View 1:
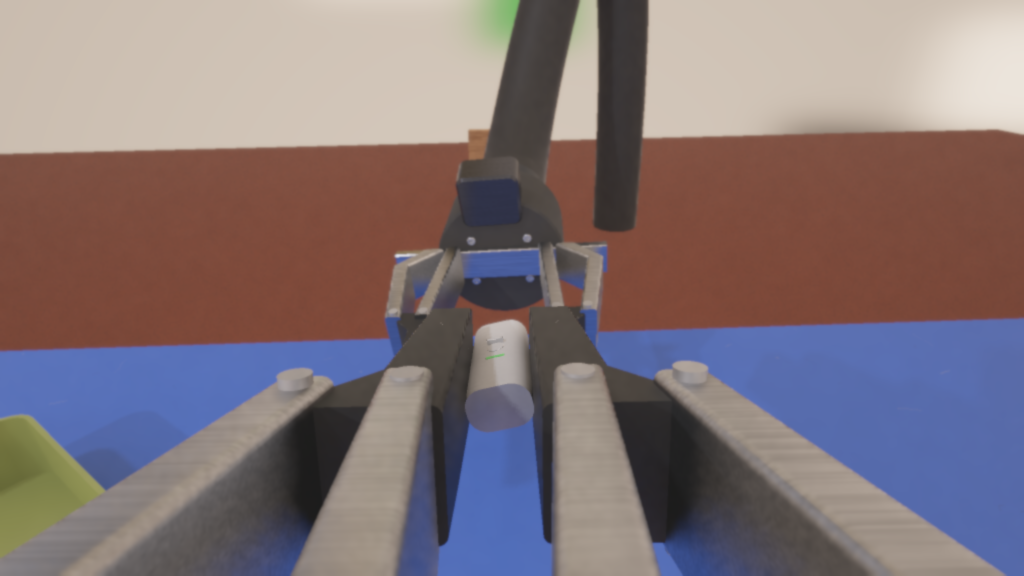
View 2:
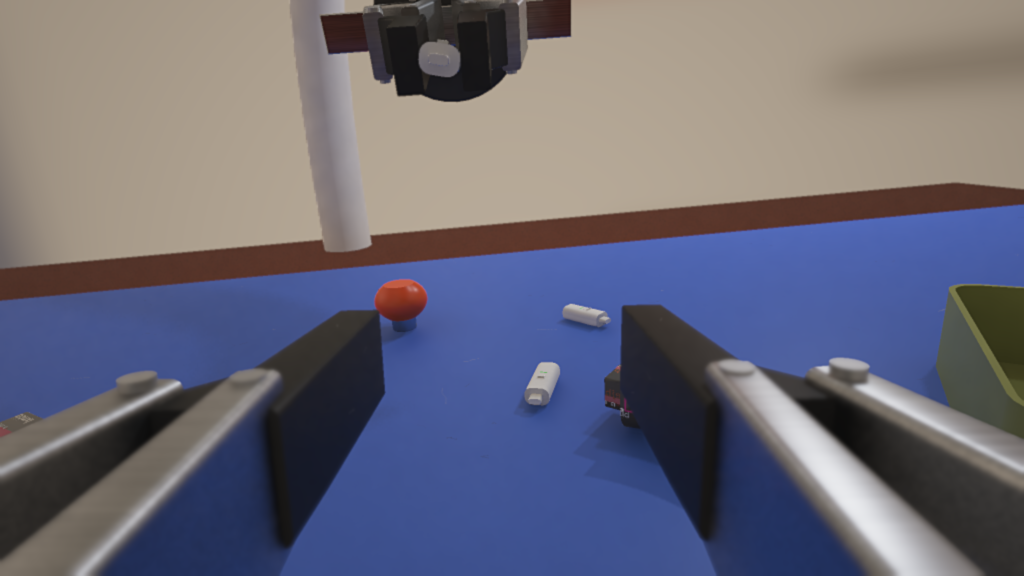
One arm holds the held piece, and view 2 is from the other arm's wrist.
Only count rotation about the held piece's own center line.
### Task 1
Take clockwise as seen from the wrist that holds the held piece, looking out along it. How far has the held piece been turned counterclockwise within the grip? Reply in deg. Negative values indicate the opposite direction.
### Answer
13
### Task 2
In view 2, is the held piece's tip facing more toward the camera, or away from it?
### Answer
toward
